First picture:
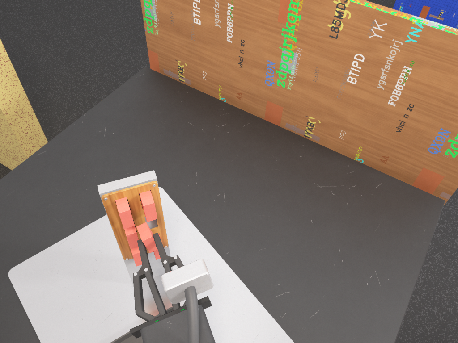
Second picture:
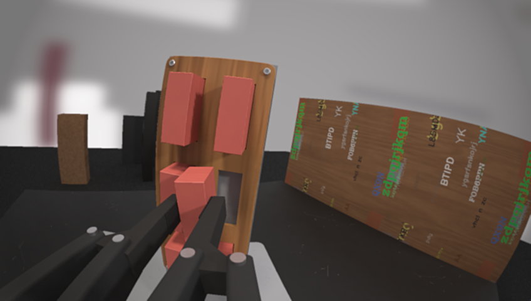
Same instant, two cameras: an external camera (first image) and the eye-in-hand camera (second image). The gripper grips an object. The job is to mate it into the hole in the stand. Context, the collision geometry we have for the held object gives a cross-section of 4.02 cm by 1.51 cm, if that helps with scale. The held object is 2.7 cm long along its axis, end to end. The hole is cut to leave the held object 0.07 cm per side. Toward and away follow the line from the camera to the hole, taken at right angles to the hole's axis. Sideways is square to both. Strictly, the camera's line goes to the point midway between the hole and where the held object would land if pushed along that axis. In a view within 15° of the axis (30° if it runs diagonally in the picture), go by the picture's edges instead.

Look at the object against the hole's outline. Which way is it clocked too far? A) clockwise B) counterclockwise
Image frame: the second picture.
B
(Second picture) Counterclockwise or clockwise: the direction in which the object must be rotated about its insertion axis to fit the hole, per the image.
clockwise
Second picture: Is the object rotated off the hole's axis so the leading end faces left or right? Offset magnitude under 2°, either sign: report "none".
left
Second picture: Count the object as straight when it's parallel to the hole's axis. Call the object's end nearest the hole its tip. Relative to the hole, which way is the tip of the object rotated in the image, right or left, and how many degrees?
Left, 4 degrees
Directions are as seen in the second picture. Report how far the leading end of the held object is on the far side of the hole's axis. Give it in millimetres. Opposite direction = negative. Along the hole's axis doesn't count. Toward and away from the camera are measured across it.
0
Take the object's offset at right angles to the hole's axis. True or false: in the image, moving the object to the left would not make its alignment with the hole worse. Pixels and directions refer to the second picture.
False
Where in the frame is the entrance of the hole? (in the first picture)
(151, 222)
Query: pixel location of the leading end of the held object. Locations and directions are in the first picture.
(145, 230)
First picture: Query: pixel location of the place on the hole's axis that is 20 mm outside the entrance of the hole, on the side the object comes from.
(155, 233)
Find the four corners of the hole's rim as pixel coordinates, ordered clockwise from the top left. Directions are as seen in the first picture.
(144, 216), (155, 213), (158, 228), (147, 231)
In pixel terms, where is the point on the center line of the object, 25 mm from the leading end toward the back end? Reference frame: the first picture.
(150, 244)
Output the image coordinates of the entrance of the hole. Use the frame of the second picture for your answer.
(227, 200)
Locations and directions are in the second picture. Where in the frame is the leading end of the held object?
(204, 197)
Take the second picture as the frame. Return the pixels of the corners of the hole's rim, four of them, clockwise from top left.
(218, 169), (242, 173), (236, 226), (214, 222)
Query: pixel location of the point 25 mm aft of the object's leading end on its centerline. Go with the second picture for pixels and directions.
(194, 217)
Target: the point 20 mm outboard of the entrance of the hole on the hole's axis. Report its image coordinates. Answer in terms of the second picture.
(221, 213)
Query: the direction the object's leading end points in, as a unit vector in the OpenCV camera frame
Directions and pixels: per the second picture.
[-0.08, -0.19, 0.98]
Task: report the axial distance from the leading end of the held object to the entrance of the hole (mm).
14 mm
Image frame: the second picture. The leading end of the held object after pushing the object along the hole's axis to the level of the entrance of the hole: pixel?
(210, 189)
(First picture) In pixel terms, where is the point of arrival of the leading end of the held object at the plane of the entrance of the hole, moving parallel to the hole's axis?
(142, 223)
